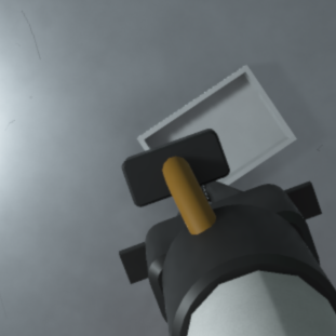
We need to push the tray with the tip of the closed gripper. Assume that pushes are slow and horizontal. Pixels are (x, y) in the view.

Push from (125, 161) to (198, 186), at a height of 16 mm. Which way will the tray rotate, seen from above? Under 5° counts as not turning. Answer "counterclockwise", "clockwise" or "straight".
counterclockwise
